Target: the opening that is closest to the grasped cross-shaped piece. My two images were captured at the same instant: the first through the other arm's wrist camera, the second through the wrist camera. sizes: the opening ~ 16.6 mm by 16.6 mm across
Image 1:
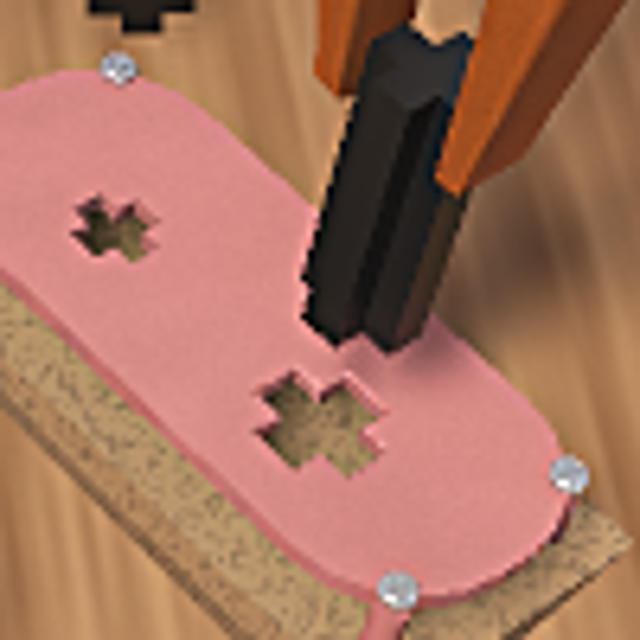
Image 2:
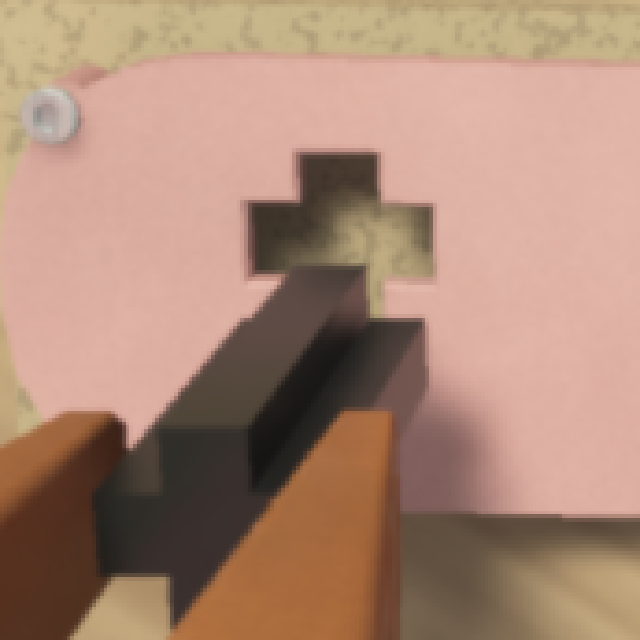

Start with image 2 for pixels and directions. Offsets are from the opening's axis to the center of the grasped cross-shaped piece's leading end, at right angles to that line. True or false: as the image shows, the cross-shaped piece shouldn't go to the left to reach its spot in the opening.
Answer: False
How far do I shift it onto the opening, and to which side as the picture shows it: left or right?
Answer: 3 mm to the left
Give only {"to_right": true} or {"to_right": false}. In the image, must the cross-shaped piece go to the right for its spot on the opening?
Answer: {"to_right": false}
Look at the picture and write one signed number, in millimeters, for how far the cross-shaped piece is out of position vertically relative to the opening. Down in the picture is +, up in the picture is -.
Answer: +5 mm
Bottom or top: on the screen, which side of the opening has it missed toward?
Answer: bottom
